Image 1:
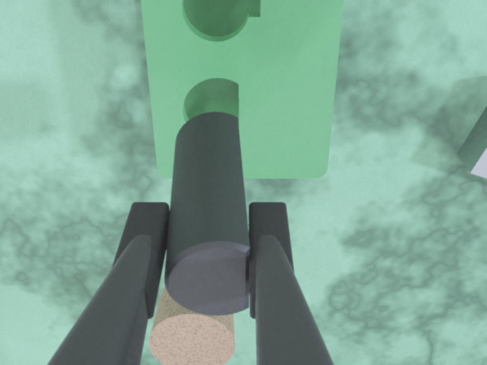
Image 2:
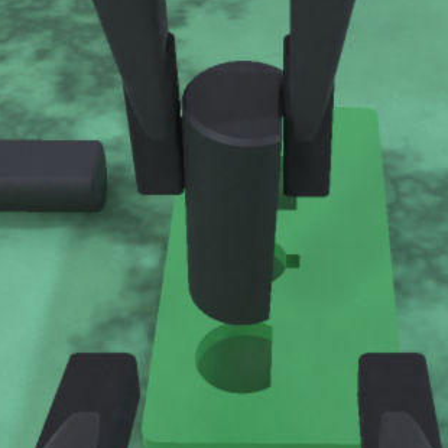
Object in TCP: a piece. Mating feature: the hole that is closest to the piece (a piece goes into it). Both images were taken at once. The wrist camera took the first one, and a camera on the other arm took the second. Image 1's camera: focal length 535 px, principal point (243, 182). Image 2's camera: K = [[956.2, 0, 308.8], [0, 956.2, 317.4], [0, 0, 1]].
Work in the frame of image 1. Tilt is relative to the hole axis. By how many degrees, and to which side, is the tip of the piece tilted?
4° to the left

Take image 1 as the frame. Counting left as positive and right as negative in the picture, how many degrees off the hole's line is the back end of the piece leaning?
-4°

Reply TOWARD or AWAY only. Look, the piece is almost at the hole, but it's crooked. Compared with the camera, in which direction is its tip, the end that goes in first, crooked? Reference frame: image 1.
TOWARD

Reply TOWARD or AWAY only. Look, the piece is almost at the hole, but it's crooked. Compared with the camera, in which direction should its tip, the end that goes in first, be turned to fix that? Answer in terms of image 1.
AWAY
